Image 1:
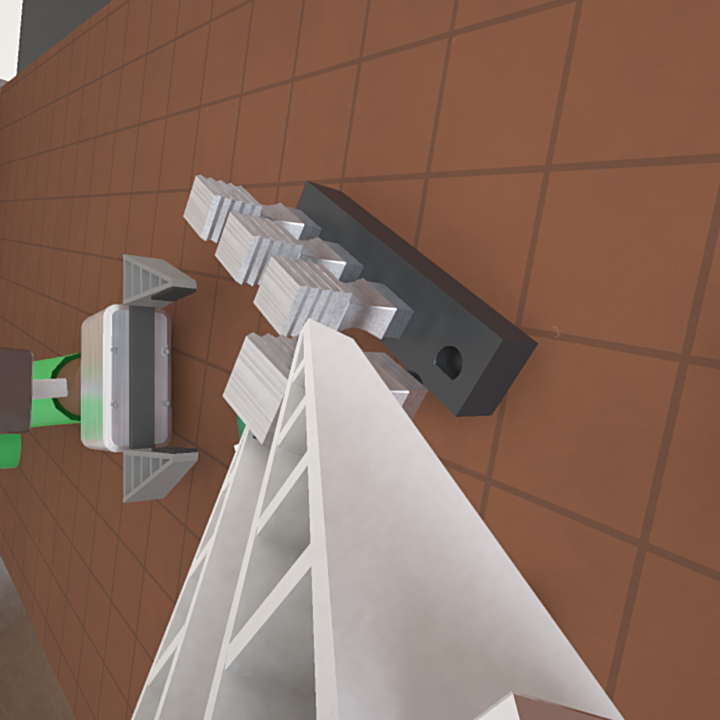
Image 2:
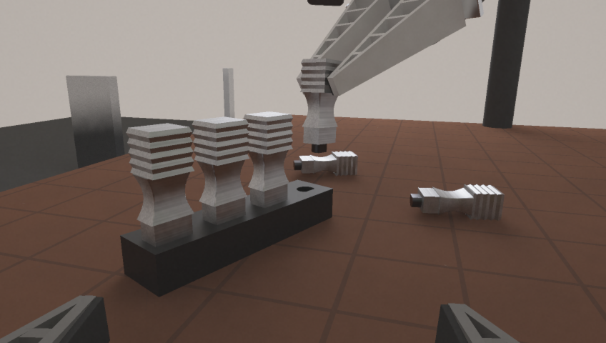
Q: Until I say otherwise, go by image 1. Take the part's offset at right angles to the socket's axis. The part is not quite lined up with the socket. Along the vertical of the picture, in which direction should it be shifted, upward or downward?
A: Upward
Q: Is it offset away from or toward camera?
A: Toward
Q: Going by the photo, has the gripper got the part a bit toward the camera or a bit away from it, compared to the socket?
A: A bit toward the camera, 5 mm.
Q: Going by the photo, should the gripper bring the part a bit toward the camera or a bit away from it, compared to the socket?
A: A bit away from the camera, 5 mm.
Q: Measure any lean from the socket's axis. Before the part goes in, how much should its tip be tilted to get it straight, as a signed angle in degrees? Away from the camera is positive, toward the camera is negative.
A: -5°
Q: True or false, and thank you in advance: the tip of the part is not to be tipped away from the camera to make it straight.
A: True
